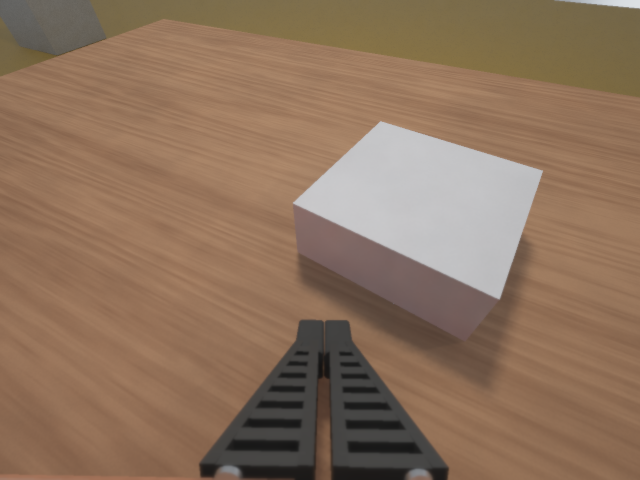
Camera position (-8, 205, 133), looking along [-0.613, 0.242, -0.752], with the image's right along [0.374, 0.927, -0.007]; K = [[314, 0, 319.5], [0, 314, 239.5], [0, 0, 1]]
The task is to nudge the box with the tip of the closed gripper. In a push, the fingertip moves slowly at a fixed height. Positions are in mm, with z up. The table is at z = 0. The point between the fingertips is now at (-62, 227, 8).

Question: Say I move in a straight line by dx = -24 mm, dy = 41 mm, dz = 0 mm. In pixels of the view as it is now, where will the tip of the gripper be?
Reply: (381, 260)

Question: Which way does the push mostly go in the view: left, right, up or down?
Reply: up

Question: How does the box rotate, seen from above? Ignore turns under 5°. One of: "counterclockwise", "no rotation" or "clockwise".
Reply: no rotation
